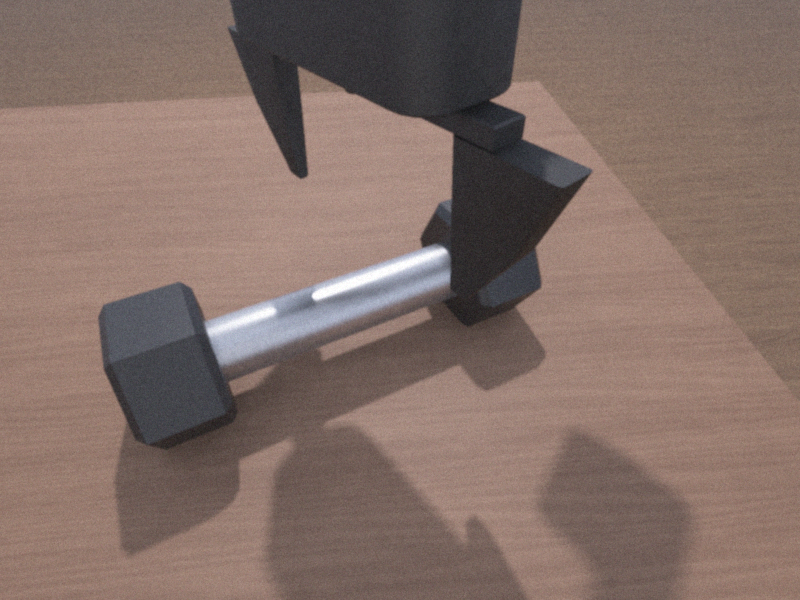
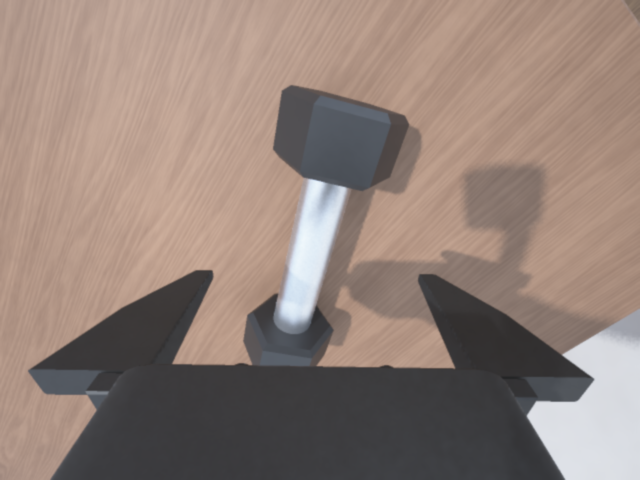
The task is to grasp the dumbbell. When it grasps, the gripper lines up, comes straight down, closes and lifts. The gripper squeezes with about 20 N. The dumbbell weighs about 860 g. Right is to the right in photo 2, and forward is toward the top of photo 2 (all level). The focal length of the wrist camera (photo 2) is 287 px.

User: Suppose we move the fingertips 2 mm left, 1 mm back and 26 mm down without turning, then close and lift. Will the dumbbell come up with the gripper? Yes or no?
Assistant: No

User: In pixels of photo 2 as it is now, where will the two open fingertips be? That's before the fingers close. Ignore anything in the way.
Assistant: (226, 245) and (399, 248)

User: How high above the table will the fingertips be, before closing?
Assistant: 35 mm

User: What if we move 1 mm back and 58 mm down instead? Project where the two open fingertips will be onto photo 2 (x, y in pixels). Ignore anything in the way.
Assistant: (244, 217) and (389, 220)

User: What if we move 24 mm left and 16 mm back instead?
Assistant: (167, 301) and (361, 304)

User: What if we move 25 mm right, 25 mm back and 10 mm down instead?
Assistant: (278, 302) and (452, 305)
